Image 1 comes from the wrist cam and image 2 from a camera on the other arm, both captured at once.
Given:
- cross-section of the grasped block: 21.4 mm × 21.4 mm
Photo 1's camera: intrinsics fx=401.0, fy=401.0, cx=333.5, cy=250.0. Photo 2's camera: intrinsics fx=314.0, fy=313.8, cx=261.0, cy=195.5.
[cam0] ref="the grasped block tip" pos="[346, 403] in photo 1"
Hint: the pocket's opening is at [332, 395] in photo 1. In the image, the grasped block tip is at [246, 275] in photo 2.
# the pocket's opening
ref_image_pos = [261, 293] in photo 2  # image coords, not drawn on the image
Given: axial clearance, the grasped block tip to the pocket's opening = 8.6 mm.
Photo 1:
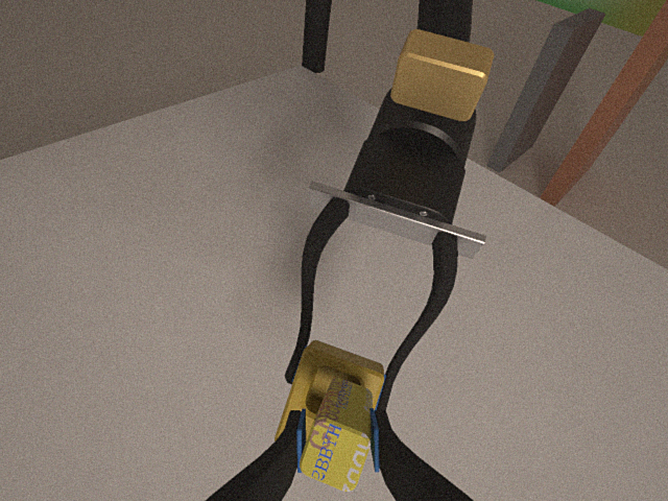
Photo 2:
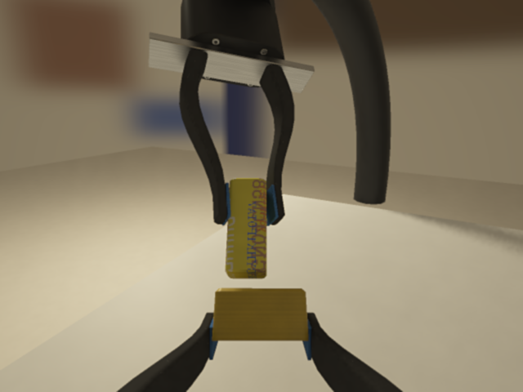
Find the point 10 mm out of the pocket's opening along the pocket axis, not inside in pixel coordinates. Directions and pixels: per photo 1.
[330, 402]
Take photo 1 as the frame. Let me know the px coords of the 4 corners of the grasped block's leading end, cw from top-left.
[334, 377], [372, 392], [359, 430], [321, 415]
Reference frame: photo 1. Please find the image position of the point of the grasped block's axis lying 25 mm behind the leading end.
[341, 424]
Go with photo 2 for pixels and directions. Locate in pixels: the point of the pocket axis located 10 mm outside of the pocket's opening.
[261, 273]
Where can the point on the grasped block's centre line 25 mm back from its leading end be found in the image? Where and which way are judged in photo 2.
[247, 230]
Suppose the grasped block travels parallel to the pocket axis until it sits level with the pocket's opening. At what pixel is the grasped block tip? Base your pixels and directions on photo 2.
[246, 292]
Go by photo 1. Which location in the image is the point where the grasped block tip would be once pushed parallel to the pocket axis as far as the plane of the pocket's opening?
[348, 398]
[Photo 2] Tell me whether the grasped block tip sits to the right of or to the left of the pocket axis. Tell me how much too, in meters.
left, 0.008 m
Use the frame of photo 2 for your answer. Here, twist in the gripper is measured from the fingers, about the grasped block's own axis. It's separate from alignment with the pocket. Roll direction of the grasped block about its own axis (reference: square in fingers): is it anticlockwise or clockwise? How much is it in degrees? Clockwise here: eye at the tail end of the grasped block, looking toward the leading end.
clockwise, 20 deg
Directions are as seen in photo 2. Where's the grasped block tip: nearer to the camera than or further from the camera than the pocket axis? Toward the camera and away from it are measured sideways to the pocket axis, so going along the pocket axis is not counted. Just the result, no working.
nearer
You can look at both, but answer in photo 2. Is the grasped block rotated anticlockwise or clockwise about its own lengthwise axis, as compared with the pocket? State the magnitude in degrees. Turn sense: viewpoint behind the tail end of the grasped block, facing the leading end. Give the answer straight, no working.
clockwise, 1 deg
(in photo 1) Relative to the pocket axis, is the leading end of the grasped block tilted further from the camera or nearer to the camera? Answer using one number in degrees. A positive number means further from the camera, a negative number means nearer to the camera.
0
